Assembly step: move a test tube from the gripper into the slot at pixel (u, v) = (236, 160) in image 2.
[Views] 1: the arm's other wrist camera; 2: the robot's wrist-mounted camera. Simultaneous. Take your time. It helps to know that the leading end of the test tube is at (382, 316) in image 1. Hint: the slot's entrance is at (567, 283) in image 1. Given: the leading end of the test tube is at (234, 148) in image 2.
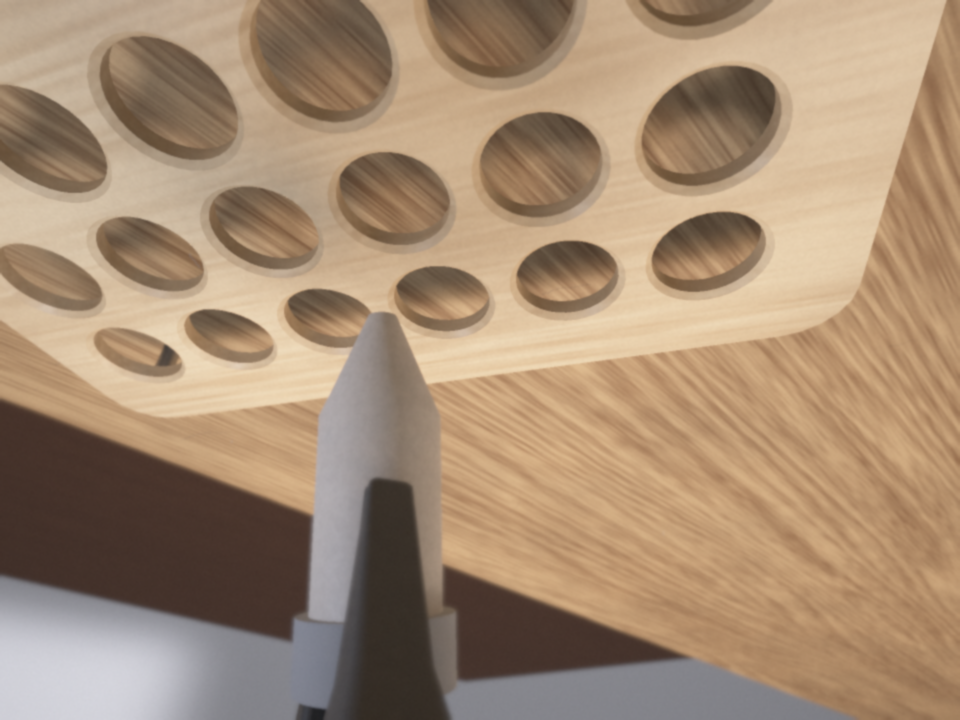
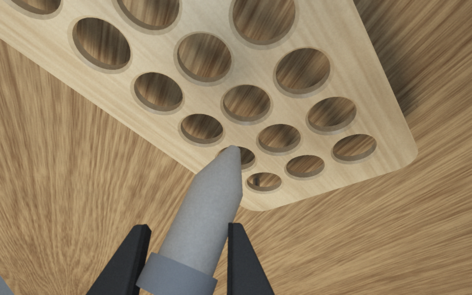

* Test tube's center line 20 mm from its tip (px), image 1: (380, 444)
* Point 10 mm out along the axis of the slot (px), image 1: (569, 322)
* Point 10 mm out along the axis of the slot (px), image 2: (235, 176)
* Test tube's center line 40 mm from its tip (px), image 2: (188, 257)
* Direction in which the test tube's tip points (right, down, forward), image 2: [0.35, -0.82, 0.46]
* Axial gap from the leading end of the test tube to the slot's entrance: 21.4 mm
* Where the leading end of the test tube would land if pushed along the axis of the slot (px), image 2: (237, 110)
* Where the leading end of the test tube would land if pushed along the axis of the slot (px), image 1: (399, 226)

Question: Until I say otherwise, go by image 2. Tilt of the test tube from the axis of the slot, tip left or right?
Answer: Right

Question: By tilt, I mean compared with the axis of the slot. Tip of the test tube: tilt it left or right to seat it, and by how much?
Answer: Left by 16.7°

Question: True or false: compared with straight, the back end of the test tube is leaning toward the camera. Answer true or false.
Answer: false

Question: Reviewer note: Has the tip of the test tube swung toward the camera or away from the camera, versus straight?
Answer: The tip has swung 12.4° toward the camera.

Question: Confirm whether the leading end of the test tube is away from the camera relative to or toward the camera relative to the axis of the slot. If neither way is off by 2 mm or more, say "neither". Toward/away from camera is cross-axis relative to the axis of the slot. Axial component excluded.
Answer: Toward

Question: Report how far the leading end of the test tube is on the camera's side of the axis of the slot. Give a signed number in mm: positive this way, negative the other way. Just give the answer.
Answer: 34.0
